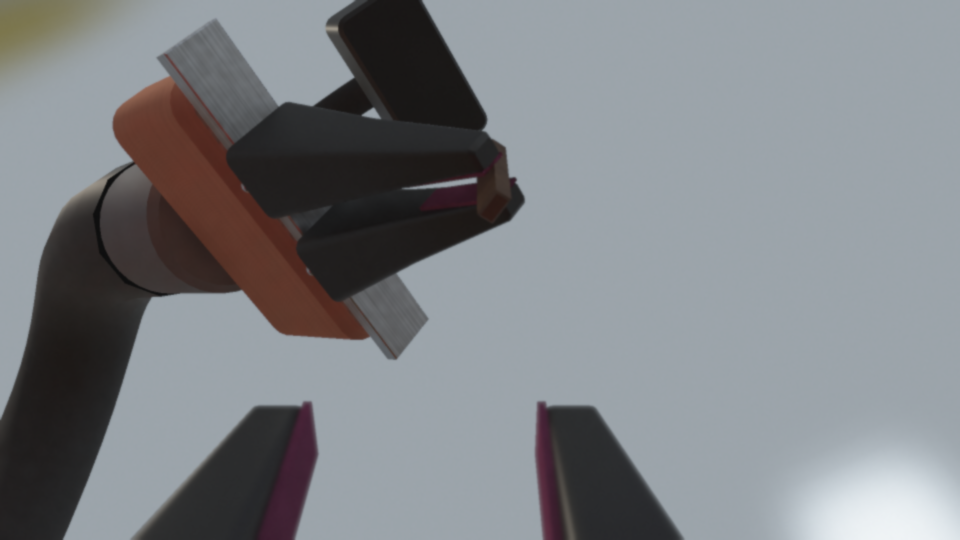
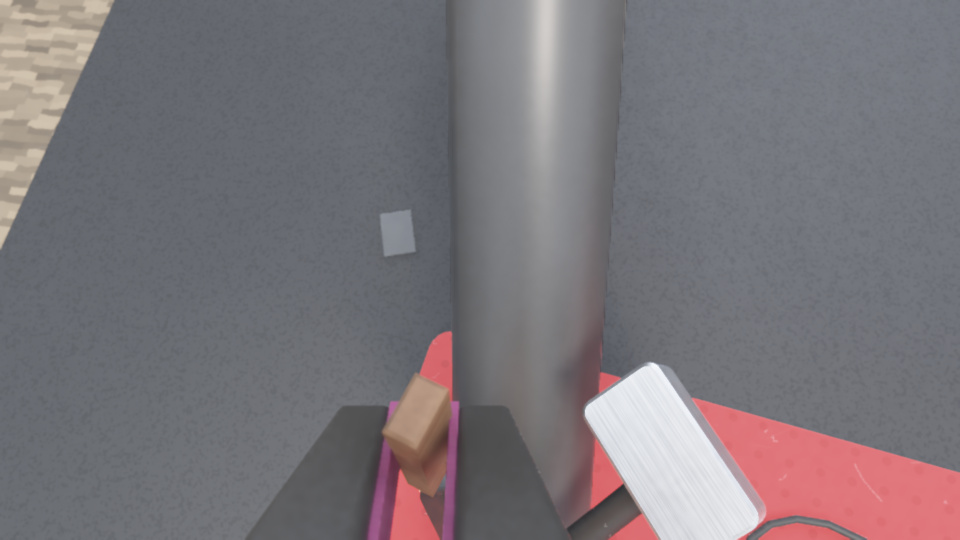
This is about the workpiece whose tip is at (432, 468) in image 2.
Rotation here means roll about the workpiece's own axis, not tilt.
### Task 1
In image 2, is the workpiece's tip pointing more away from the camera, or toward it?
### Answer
away
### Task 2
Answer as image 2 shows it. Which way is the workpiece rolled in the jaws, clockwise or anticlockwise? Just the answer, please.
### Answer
clockwise
